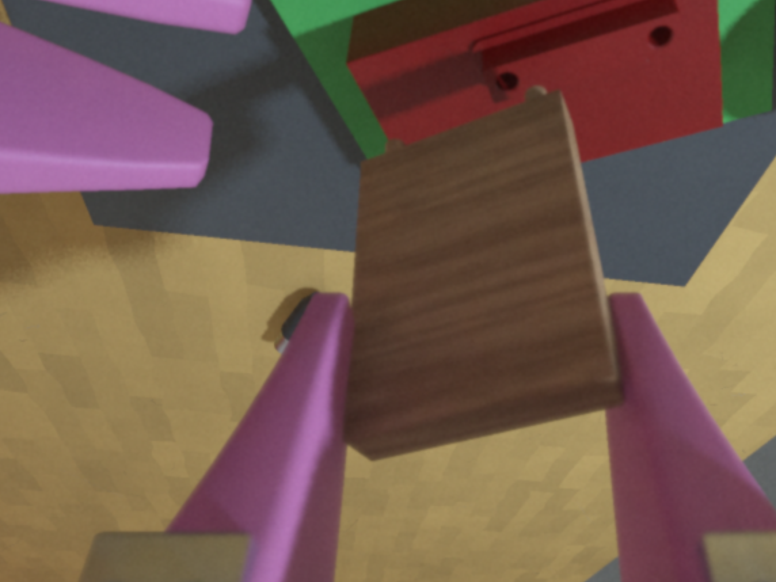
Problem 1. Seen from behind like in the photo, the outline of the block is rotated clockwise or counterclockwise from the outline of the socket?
counterclockwise
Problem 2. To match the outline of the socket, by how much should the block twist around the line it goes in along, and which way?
Clockwise, 4°.
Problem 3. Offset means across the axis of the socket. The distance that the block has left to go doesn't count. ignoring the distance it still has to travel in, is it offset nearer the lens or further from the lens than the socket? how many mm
further from the lens, 5.9 mm
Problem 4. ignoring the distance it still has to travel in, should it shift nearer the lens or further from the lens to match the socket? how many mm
nearer the lens, 5.9 mm
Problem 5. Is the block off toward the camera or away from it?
away
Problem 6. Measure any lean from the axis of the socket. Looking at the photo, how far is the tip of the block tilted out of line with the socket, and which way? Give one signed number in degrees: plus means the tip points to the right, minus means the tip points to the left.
-2°
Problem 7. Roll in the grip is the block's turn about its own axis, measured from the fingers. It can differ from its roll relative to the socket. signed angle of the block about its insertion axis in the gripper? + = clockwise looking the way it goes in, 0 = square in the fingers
-22°
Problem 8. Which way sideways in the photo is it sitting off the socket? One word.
left
